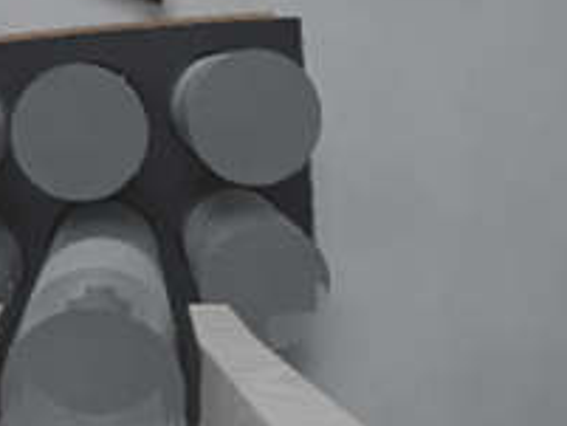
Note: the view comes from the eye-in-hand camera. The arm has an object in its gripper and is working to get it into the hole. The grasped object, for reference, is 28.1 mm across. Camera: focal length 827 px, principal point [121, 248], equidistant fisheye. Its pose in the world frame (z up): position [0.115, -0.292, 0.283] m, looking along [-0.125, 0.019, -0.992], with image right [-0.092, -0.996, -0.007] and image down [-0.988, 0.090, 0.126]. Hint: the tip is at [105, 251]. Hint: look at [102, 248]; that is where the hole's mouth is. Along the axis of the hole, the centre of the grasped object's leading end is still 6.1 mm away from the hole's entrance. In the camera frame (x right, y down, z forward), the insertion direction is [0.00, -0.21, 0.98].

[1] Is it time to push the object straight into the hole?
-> Yes. It's lined up and straight, so push it straight in.
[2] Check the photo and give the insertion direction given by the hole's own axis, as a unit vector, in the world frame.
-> [0.08, 0.00, -1.00]
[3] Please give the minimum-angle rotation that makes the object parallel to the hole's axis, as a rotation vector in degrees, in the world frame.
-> [0, 0, 0]
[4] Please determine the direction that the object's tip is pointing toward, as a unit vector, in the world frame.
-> [0.08, 0.00, -1.00]
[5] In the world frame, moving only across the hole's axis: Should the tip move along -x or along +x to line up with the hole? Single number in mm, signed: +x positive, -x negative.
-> 0
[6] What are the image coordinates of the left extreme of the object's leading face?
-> [58, 251]
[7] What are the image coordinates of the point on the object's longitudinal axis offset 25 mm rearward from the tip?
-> [103, 273]
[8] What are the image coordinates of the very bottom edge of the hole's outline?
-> [102, 301]
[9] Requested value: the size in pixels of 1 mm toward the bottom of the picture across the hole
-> 3.5
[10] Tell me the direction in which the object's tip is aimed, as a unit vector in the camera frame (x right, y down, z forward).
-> [0.00, -0.21, 0.98]
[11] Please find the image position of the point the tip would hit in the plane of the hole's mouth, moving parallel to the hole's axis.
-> [105, 247]
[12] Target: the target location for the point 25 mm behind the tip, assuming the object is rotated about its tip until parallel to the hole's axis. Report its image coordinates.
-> [103, 273]
